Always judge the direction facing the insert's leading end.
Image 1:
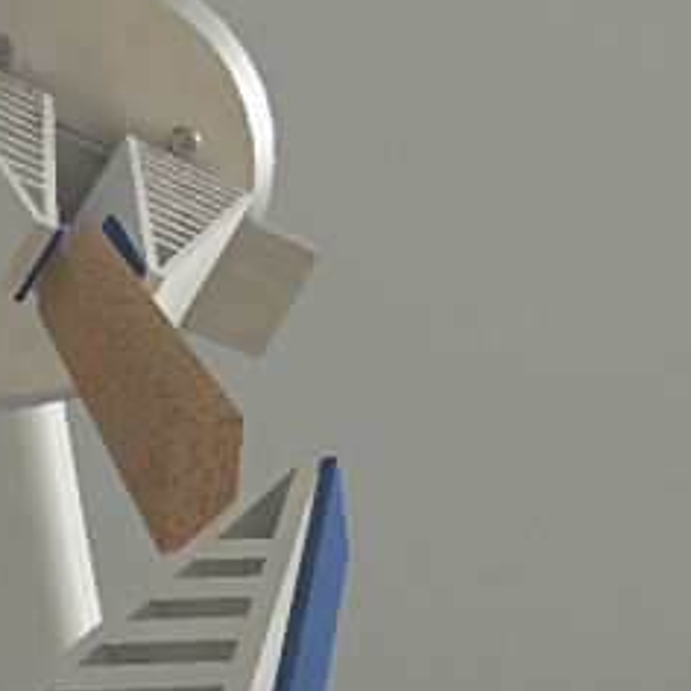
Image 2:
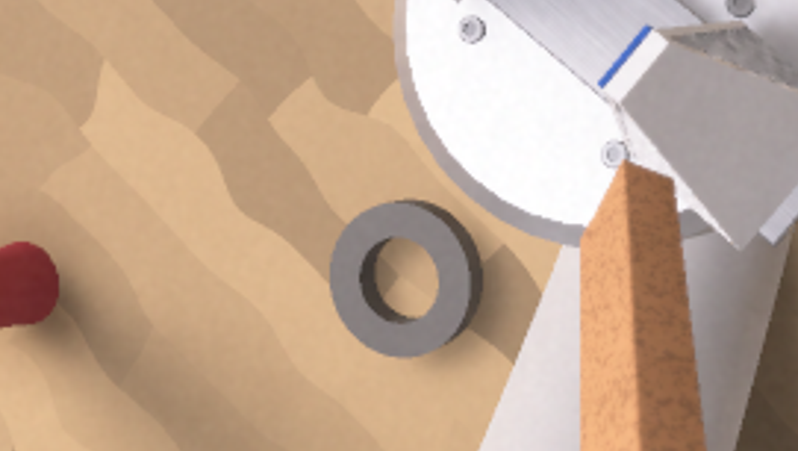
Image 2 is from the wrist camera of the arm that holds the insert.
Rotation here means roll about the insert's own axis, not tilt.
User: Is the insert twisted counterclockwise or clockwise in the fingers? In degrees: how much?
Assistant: counterclockwise, 26 deg
